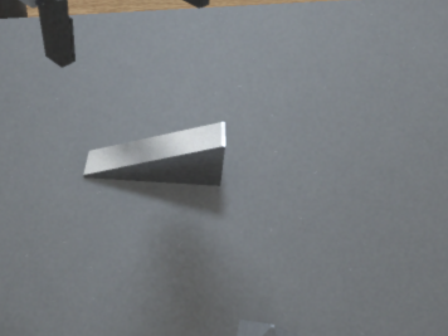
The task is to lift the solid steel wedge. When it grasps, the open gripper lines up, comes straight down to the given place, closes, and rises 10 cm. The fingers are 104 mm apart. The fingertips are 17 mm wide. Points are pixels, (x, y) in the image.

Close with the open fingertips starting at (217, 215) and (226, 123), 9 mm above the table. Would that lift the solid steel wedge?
Yes
